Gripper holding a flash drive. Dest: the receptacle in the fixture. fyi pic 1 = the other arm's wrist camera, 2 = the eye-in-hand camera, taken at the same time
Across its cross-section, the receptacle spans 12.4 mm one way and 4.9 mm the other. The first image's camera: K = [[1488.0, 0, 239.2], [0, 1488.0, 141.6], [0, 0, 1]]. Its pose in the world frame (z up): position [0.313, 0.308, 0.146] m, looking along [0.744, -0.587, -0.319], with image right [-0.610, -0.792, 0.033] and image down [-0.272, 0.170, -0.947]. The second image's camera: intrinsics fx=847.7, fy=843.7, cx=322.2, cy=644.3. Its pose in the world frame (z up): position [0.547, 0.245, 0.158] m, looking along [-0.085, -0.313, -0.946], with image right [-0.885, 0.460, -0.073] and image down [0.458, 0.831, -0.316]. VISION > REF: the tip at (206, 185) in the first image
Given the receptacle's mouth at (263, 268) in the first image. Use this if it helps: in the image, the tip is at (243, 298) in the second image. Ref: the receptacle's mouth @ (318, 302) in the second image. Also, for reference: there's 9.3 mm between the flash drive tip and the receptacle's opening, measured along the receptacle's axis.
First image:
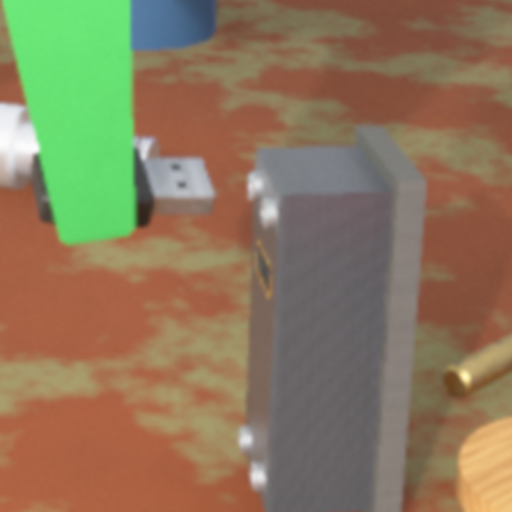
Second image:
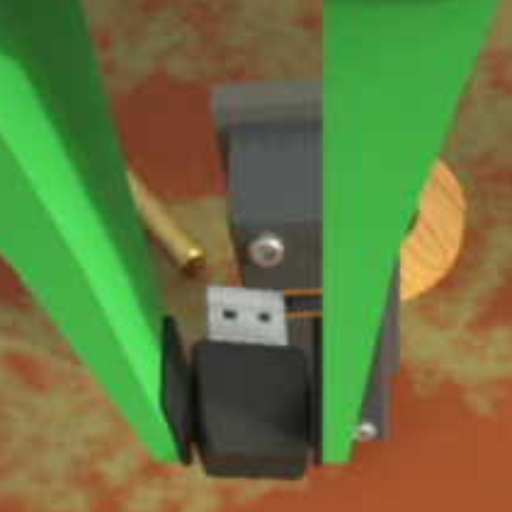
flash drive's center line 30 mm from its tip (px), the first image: (46, 186)
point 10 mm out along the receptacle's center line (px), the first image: (209, 270)
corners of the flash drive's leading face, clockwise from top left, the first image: (201, 157), (215, 195), (211, 215), (197, 176)
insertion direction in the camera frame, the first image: [0.99, -0.02, 0.17]
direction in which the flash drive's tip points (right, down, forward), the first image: [0.96, 0.00, 0.29]
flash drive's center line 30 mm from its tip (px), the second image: (255, 456)
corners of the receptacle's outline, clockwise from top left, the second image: (281, 294), (353, 291), (355, 310), (285, 313)
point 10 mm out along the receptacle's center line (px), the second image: (318, 350)
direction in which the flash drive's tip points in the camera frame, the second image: [-0.10, -0.92, 0.38]
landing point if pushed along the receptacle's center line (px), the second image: (245, 251)
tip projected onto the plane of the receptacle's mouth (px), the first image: (255, 184)

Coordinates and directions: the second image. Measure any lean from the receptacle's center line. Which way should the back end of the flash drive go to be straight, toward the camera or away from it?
Away from the camera, by 5°.

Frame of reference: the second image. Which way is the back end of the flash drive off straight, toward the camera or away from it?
Toward the camera, by 5°.

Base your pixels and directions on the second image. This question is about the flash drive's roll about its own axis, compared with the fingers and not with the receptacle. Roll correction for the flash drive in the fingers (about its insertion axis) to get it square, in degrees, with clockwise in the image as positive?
-12°

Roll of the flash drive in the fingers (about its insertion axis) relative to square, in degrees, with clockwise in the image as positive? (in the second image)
12°

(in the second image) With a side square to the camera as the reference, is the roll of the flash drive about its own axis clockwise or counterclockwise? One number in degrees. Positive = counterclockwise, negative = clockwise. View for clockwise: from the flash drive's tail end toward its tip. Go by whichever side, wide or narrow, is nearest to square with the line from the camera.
-10

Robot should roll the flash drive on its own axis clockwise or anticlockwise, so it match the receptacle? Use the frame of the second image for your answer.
anticlockwise

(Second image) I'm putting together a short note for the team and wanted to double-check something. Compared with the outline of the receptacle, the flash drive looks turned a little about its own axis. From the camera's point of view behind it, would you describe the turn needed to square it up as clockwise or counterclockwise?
Counterclockwise

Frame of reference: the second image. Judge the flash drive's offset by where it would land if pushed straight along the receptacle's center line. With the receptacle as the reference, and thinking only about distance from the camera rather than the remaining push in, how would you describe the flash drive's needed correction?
Further from the camera

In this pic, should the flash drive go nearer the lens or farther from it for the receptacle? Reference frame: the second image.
Farther

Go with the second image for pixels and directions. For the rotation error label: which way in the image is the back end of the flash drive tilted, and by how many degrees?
Right, 6°

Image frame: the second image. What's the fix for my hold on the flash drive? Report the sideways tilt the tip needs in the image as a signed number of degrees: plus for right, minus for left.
6°
